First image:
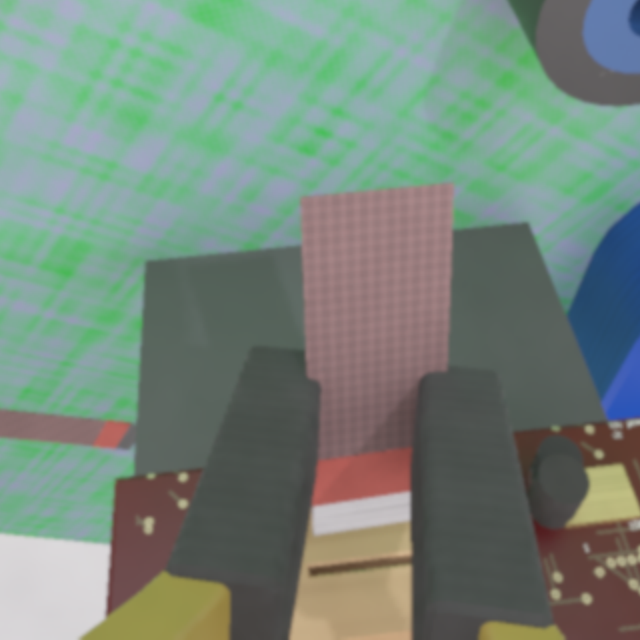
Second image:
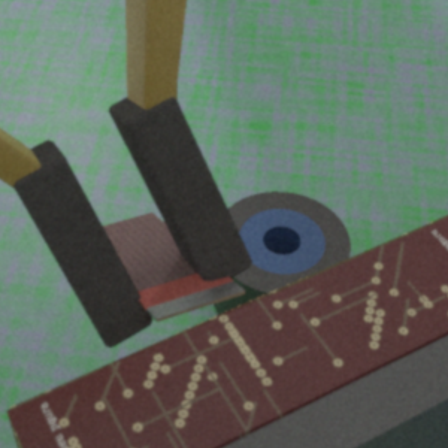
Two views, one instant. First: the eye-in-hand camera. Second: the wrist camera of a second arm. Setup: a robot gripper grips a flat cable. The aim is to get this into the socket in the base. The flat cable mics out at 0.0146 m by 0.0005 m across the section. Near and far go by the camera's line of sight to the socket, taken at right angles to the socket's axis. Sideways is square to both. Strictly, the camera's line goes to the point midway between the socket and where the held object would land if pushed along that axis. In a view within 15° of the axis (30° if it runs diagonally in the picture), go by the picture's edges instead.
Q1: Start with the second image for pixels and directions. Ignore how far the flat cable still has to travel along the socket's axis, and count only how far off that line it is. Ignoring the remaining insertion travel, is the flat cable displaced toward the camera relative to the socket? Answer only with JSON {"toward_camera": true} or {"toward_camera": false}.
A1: {"toward_camera": false}
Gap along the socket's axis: 8.1 mm
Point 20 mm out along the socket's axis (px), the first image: (379,498)
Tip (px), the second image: (201,306)
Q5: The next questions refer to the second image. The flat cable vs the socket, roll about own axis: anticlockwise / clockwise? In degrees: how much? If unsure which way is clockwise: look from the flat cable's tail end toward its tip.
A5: 4 degrees anticlockwise
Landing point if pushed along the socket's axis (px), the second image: (228,346)
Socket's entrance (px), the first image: (372,563)
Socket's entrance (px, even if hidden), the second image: (225,341)
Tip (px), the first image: (378,523)
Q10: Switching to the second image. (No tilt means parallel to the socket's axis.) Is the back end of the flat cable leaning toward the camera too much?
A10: No
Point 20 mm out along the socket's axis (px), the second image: (161,247)
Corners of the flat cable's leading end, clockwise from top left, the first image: (313,531), (439,511), (441,515), (314,535)
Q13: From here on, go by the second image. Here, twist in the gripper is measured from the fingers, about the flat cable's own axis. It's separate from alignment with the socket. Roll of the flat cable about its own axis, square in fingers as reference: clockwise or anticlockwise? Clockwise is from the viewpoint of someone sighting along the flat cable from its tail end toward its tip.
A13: Anticlockwise
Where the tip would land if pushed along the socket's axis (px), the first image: (375,547)
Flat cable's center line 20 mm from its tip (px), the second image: (154,259)
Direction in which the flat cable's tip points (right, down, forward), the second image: [0.39, 0.30, -0.87]
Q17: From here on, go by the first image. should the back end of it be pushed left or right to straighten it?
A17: right
